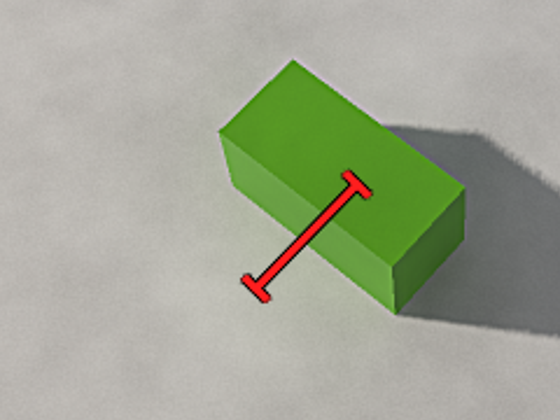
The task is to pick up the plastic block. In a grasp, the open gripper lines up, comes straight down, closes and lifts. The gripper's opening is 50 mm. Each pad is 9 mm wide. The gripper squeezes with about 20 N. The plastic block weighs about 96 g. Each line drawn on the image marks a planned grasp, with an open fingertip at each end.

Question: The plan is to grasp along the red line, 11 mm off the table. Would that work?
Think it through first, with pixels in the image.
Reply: Open fingertips: (255, 288) and (357, 184)
Way in: a finger hits the plastic block at (362, 149).
Answer: No.
